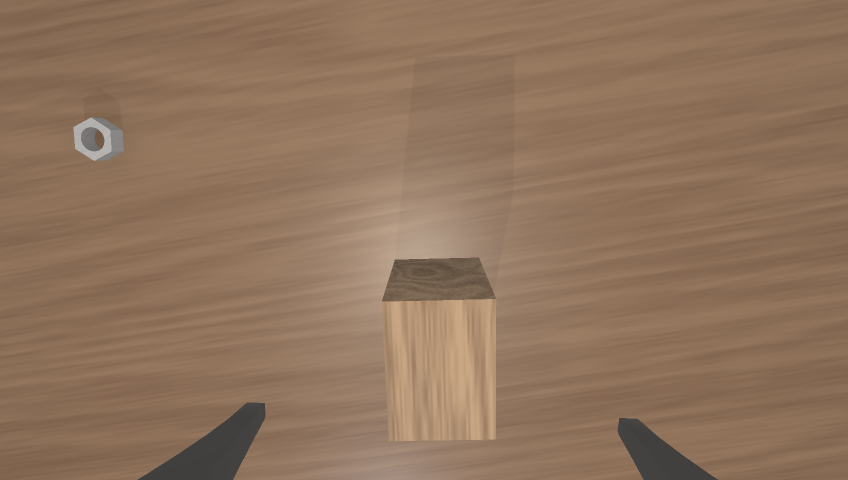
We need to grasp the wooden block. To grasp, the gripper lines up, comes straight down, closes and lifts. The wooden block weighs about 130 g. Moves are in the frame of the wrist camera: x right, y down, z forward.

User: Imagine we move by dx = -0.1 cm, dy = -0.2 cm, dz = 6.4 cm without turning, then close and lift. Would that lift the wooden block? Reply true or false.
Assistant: true

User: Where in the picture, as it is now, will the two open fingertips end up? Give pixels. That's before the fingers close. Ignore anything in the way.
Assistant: [311, 351] and [554, 361]
